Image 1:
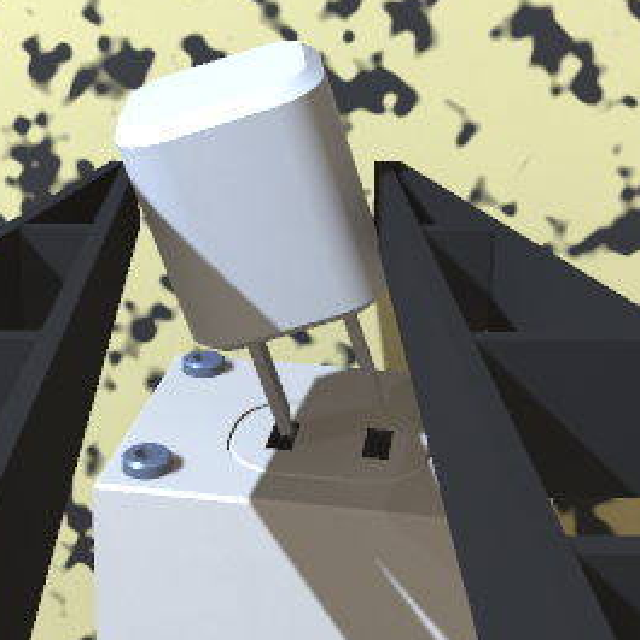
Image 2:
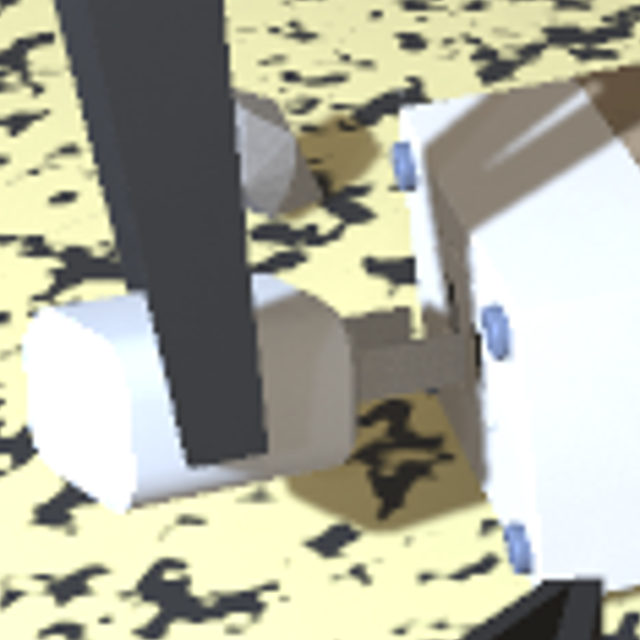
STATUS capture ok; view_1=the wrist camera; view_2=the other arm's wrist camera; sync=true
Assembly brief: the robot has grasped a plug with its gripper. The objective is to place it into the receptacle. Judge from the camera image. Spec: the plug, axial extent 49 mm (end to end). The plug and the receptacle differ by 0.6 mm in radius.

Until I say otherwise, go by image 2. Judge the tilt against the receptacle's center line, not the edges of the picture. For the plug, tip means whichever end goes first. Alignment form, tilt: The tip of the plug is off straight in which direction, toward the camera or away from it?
The tip is off straight by 19.9° away from the camera.
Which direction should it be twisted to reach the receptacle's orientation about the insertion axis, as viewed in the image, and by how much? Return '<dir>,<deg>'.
clockwise,11.0
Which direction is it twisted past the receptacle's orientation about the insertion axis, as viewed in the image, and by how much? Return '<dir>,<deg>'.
counterclockwise,11.0
